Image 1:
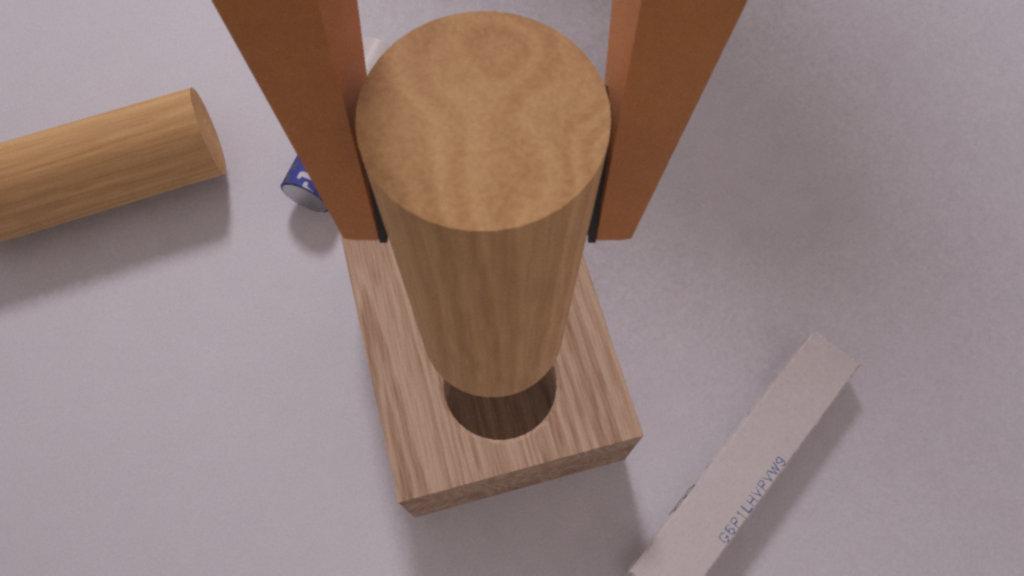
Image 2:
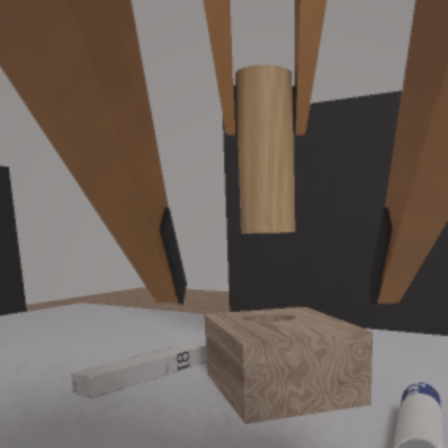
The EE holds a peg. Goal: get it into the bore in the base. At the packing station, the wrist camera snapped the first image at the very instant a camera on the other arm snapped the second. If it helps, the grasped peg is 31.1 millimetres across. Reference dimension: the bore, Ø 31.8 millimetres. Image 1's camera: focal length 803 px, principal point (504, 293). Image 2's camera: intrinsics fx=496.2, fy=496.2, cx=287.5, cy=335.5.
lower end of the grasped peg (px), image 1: (492, 328)
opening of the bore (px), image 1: (499, 382)
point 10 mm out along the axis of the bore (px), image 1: (499, 372)
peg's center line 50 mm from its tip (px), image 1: (488, 234)
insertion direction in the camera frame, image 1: [0.01, 0.36, 0.93]
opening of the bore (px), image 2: (268, 316)
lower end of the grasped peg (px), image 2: (268, 232)
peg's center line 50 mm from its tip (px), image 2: (265, 141)
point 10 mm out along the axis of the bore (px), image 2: (268, 300)
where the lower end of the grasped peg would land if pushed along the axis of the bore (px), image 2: (269, 316)
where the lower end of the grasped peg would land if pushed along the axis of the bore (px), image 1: (496, 385)

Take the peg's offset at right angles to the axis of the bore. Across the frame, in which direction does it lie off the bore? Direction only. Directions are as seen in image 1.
left

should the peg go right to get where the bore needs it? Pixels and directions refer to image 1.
yes

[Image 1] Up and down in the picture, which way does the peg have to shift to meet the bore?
Up

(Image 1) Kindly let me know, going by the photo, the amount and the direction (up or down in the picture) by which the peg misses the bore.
Down, 0.8 mm

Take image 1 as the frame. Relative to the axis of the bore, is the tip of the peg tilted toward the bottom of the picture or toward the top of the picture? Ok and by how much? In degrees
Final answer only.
up, 0.9°
